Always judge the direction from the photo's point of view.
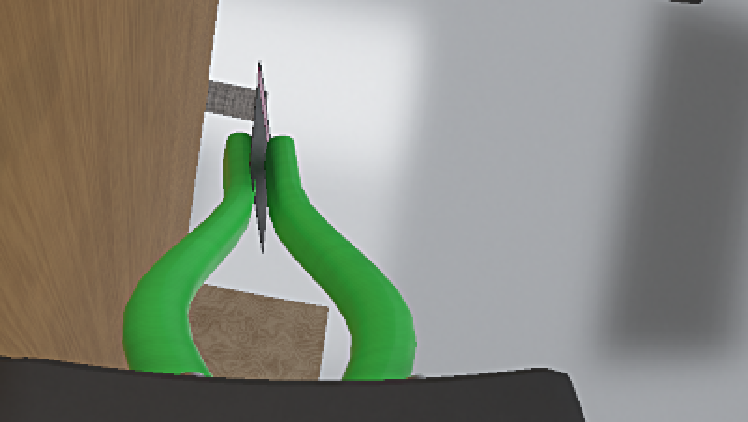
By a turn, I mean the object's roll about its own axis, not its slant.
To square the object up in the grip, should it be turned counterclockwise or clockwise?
Clockwise
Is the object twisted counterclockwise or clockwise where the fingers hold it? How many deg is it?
Counterclockwise, 17°
